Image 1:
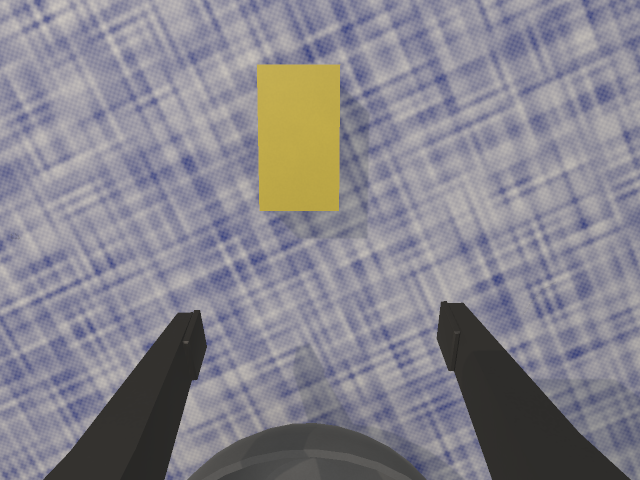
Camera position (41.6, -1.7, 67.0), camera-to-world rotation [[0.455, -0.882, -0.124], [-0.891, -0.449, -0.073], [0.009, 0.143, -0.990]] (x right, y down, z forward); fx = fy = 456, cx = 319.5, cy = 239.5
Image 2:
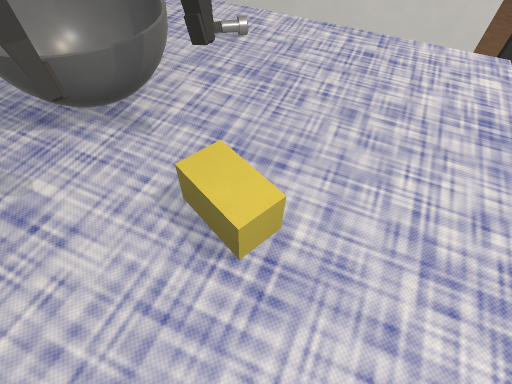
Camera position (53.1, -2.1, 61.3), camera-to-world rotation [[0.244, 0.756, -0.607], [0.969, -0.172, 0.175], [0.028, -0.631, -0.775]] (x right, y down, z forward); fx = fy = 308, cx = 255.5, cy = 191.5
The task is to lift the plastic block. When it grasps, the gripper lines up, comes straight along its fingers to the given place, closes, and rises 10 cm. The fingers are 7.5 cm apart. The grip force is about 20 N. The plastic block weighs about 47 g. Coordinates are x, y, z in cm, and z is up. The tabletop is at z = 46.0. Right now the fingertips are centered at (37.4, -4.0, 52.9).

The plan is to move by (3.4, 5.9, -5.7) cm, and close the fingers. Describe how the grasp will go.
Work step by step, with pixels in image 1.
Open fingertips: (145, 154) and (321, 148)
Their height above the table: 1.2 cm
Way in: a finger hits the plastic block at (324, 183).
Answer: A finger hits the plastic block on the way in.

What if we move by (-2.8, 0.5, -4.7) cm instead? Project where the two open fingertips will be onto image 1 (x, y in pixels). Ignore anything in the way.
(193, 342) and (368, 336)

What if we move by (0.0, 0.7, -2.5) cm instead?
(203, 298) and (405, 291)

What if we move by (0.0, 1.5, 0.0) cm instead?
(159, 306) and (395, 298)

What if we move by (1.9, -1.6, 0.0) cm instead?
(275, 297) and (511, 289)
